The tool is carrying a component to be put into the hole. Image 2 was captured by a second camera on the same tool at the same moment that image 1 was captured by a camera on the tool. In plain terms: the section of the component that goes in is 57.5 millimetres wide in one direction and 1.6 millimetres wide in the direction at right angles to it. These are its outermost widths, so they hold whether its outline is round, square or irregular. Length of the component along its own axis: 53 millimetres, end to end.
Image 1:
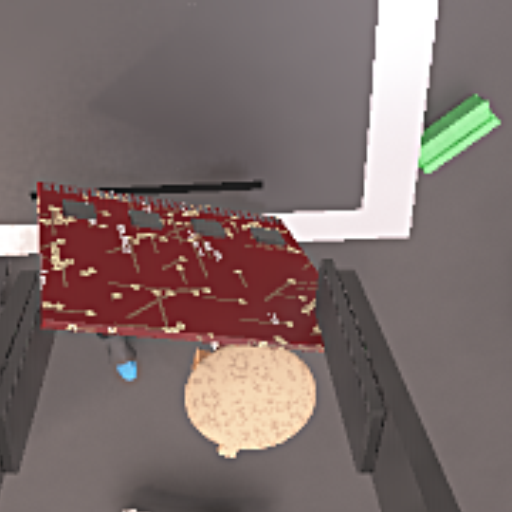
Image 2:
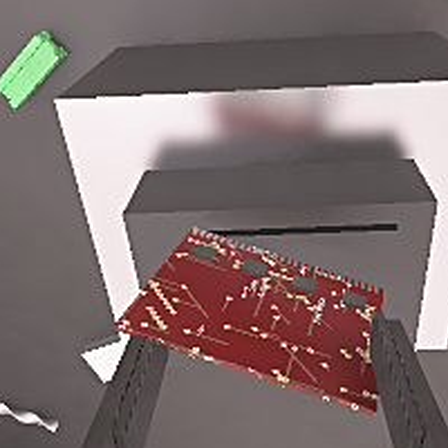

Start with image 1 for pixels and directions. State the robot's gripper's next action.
Swing the component's tail end 11° to the left and 3° toward the viewer, pivoting on its leading end. Roll it 17° anticlockwise, as seen from its tail end. Move the component 4.6 mm to the left and 2.7 mm away from the viewer. Then slide it straight in.

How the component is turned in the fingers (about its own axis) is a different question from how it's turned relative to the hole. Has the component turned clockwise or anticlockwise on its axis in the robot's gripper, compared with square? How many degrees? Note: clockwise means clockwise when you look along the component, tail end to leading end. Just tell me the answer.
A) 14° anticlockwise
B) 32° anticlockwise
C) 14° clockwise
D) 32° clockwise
C
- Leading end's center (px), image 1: (164, 203)
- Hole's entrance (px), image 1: (146, 190)
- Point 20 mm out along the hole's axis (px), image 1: (142, 222)
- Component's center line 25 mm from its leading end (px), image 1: (185, 256)
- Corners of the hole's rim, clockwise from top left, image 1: (30, 191), (261, 180), (261, 189), (32, 199)
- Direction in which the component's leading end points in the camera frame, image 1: [-0.20, -0.53, 0.82]
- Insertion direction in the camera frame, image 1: [-0.01, -0.48, 0.88]
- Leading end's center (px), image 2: (287, 259)
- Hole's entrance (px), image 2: (302, 230)
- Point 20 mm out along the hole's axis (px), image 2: (305, 263)
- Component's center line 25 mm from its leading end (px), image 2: (270, 303)
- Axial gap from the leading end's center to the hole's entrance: 14.0 mm
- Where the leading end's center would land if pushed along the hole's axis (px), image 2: (286, 237)
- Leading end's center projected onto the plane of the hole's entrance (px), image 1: (165, 182)
